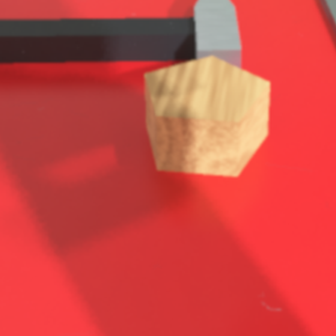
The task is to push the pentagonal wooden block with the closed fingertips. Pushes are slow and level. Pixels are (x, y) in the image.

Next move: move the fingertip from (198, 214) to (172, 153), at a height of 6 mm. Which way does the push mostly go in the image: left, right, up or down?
up

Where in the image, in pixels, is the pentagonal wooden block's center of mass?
(204, 115)

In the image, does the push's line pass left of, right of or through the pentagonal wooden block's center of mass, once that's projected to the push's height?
Left of it

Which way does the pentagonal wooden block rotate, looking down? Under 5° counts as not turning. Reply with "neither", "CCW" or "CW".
CW
